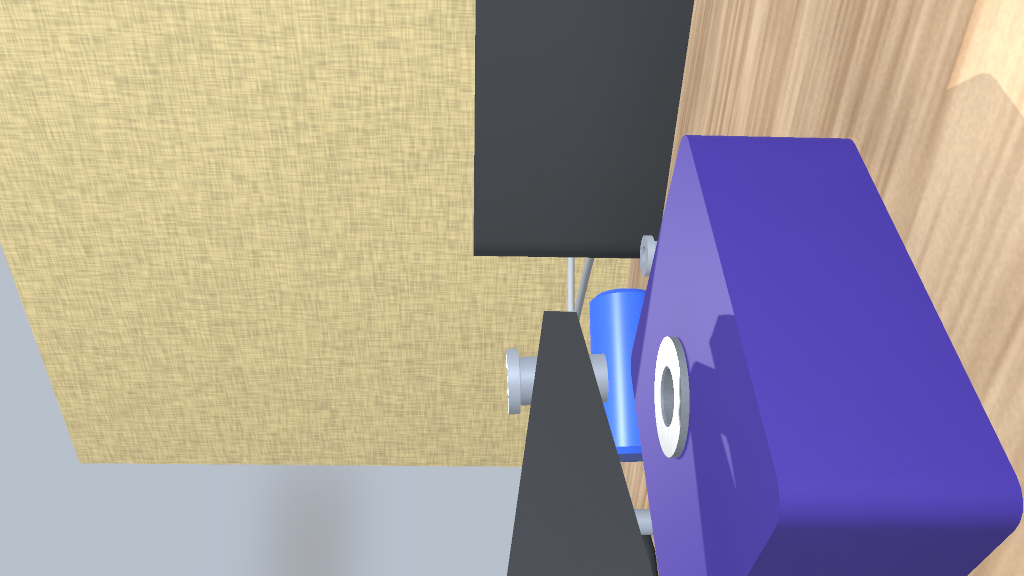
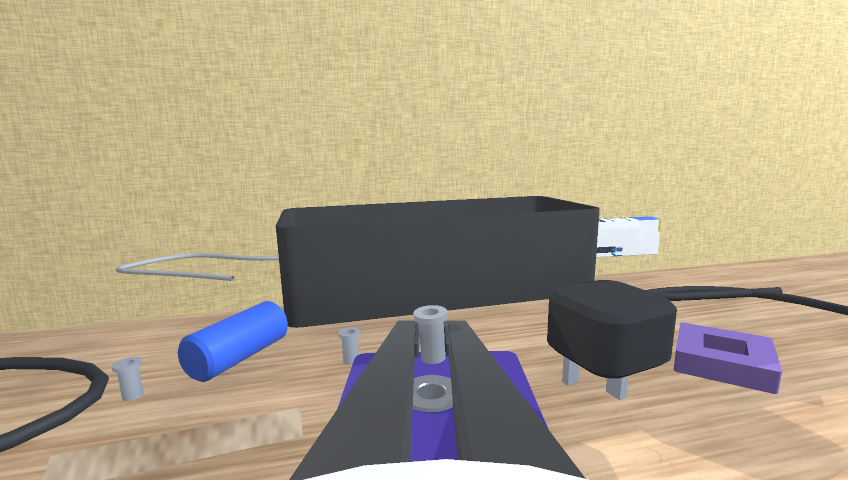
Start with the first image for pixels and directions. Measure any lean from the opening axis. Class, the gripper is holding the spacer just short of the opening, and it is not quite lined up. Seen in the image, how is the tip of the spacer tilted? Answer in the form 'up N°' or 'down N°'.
up 3°
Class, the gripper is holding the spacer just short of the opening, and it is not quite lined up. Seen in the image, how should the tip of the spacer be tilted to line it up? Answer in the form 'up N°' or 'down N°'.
down 3°
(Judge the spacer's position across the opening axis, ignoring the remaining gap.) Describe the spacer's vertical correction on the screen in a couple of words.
Move it down
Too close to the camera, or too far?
Too far.
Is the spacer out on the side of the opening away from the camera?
Yes
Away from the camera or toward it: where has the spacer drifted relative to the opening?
Away from it
